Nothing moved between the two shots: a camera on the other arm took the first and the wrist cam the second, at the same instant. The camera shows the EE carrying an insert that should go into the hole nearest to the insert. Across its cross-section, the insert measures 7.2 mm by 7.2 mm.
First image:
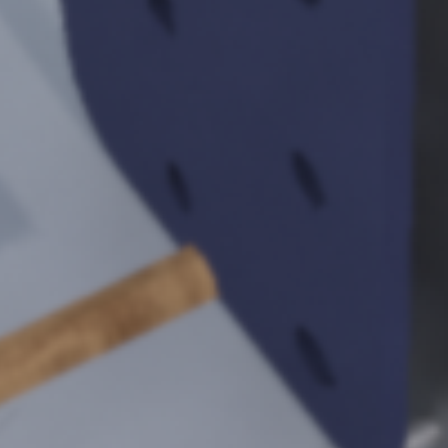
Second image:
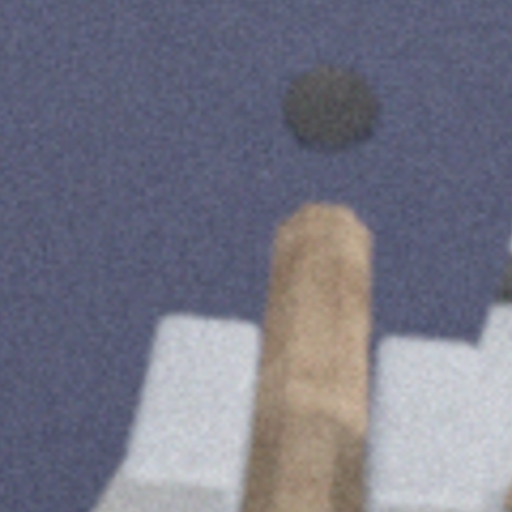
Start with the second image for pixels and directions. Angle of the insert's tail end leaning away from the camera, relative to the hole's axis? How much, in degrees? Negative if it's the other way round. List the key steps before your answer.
Tip at (322, 248)
30 mm back along its center line: (309, 421)
If it were straight, that would be at (309, 421)
The difference has a component of 0.0 px closer to the camera
At about 13.62 px/mm, that's 0.0 / 13.62 = 0.0 mm
Its tail end leans asin(0.0 / 30) = 0° that way
Answer: 0
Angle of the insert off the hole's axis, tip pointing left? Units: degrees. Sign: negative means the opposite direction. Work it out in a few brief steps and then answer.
Tip at (322, 248)
30 mm back along its center line: (309, 421)
If it were straight, that would be at (309, 421)
The difference has a component of 0.0 px left
At about 15.32 px/mm, that's 0.0 / 15.32 = 0.0 mm
Its tail end leans asin(0.0 / 30) = 0° that way
Answer: 0
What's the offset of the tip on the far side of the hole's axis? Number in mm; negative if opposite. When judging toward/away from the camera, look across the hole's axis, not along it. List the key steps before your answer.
The second image: tip at (322, 248), hole at (329, 112)
The first image: tip at (201, 272), hole at (306, 181)
Let g be the gap along the axis, d the offset away from the second image's camera, and s the offset to the right in the second image
s ≈ 0.3 mm
In the second image it looks 10.7 mm out along the axis: 0.32 g + 0.95 d = 10.7
In the first image it looks 16.9 mm out along the axis: 0.94 g + 0.22 d - 0.26 s = 16.9
Solving: g = 16.7 mm, d = 5.6 mm
Answer: 5.6
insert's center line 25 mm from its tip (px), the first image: (27, 358)
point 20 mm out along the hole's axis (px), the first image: (169, 247)
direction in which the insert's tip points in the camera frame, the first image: [0.84, -0.48, 0.27]
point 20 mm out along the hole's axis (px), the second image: (323, 195)
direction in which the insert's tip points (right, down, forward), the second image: [0.04, -0.30, 0.95]
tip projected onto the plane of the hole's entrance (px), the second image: (327, 176)
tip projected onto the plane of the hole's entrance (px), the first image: (312, 218)
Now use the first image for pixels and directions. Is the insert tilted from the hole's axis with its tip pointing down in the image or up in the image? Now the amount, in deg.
0°
